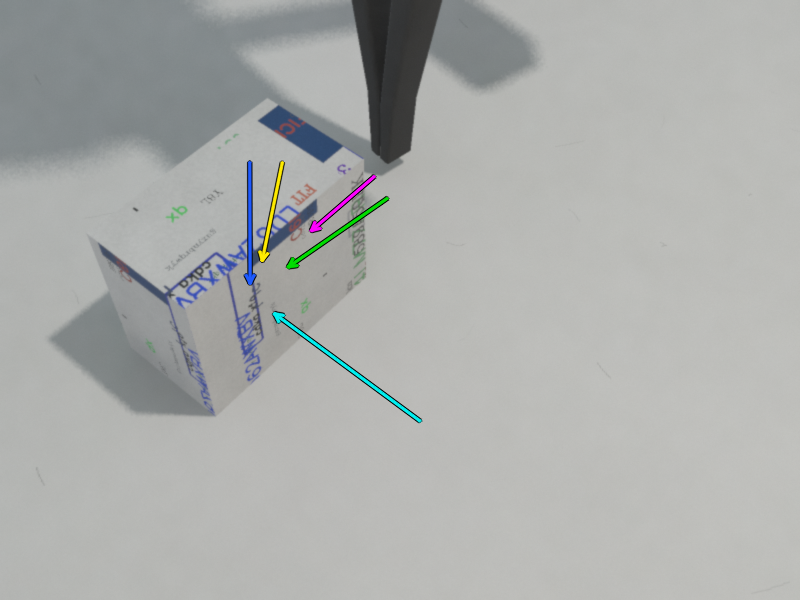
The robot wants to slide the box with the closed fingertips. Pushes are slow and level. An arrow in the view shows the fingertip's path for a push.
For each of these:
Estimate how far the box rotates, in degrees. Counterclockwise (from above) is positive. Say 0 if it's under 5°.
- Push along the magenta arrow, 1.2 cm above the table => 0
